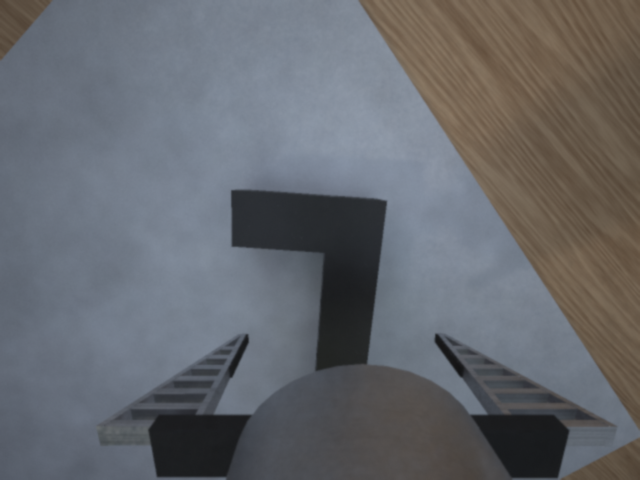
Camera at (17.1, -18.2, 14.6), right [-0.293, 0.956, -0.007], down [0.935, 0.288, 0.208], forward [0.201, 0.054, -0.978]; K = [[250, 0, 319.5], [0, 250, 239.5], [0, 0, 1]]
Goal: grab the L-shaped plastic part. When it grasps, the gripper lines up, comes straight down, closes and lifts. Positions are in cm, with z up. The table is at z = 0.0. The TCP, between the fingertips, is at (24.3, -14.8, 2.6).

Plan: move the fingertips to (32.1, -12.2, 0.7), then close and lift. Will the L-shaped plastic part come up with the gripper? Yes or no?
No

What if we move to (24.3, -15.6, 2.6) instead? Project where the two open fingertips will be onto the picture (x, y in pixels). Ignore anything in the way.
(235, 334) and (421, 333)

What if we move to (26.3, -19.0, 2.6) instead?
(166, 350) and (348, 349)

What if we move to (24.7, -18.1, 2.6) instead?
(188, 328) and (374, 327)

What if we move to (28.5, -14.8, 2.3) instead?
(233, 396) and (404, 396)
